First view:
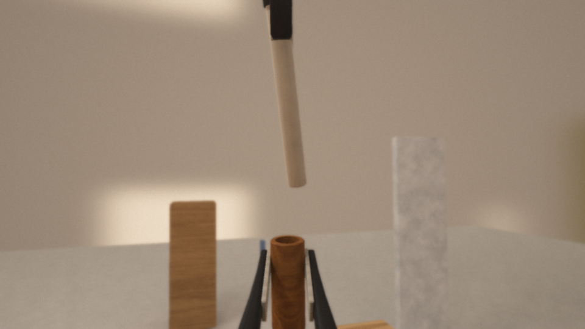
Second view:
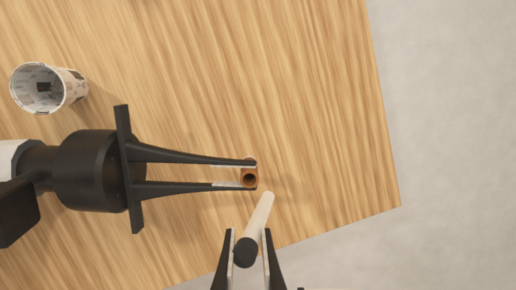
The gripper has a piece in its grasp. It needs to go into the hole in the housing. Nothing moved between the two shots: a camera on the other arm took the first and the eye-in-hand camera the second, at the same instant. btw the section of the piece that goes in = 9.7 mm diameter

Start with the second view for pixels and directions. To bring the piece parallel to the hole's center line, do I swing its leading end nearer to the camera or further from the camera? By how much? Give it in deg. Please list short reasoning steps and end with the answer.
Leading end at (268, 196)
50 mm back along its center line: (257, 221)
If it were straight, that would be at (274, 230)
The difference has a component of 8.7 px nearer to the camera
At about 1.51 px/mm, that's 8.7 / 1.51 = 5.8 mm
Its back end leans asin(5.8 / 50) = 7° that way, so its leading end points further from the camera
Final answer: Nearer, 7°
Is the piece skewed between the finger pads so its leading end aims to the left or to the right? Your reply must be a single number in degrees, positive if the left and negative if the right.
-11
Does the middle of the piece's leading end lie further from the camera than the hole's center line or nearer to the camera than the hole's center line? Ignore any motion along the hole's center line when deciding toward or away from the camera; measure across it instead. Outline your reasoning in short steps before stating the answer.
The second view: leading end at (268, 196), hole at (249, 179)
The first view: leading end at (297, 184), hole at (287, 239)
Let g be the gap along the axis, d the offset away from the second view's camera, and s the offset to the right in the second view
s ≈ 13.6 mm
In the second view it looks 13.2 mm out along the axis: 0.35 g + 0.94 d - 0.07 s = 13.2
In the first view it looks 27.0 mm out along the axis: 0.96 g + 0.02 d + 0.29 s = 27.0
Solving: g = 23.9 mm, d = 6.2 mm
Final answer: Further
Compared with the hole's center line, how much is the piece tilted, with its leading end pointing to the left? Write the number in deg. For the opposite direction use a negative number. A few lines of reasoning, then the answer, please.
Leading end at (268, 196)
50 mm back along its center line: (257, 221)
If it were straight, that would be at (274, 230)
The difference has a component of 15.4 px to the left
At about 1.67 px/mm, that's 15.4 / 1.67 = 9.2 mm
Its back end leans asin(9.2 / 50) = 11° that way, so its leading end points to the right
Final answer: -11
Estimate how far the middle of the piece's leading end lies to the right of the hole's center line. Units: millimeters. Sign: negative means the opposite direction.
+13.6
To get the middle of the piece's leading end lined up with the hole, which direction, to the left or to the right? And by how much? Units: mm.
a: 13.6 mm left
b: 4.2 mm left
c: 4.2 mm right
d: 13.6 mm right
a
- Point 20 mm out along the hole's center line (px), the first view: (286, 197)
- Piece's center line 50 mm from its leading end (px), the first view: (285, 83)
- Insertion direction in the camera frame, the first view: [0.01, 1.00, 0.07]
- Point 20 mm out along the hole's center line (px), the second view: (249, 188)
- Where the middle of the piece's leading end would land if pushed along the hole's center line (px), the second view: (266, 185)
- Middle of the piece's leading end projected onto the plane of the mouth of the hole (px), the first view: (298, 231)
